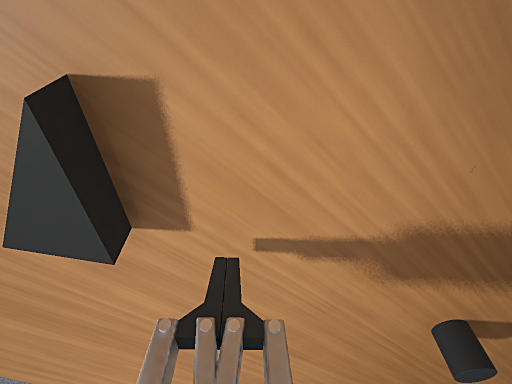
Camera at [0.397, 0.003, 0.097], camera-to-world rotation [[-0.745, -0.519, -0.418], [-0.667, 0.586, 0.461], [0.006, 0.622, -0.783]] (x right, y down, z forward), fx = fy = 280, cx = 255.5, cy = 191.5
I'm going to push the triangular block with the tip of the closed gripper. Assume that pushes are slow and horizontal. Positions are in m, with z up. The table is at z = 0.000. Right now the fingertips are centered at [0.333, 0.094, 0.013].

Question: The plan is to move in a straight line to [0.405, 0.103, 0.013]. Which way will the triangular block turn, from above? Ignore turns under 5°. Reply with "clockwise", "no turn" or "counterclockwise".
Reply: no turn

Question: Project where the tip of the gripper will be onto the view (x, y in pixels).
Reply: [66, 197]
